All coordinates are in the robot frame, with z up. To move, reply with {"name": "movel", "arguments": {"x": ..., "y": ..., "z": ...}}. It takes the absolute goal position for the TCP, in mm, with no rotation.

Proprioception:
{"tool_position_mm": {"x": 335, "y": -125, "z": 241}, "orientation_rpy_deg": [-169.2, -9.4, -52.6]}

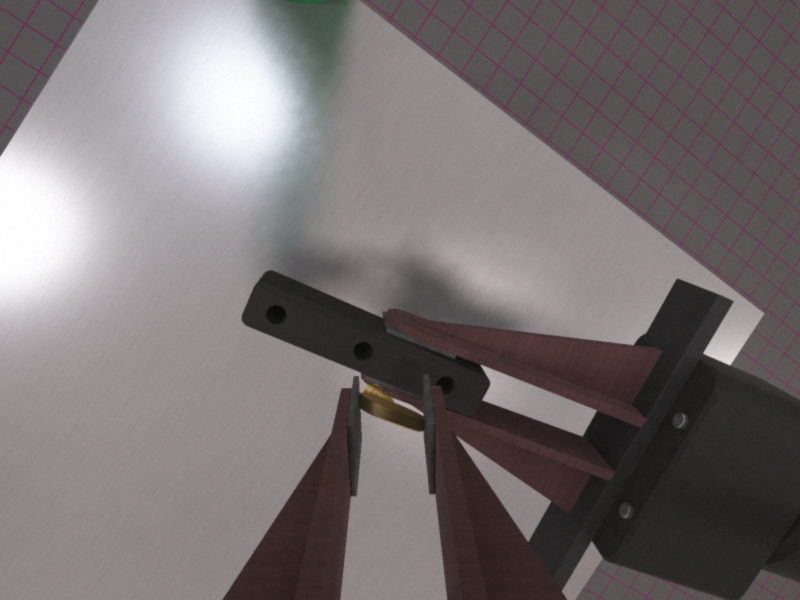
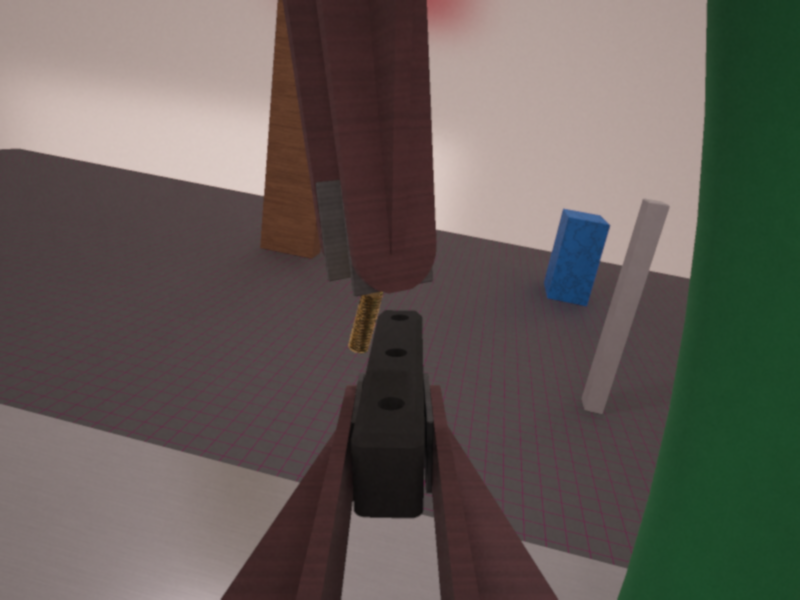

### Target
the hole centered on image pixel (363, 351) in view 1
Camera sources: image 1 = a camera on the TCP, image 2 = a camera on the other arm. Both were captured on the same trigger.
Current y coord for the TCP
-125
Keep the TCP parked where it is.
{"name": "movel", "arguments": {"x": 335, "y": -125, "z": 241}}
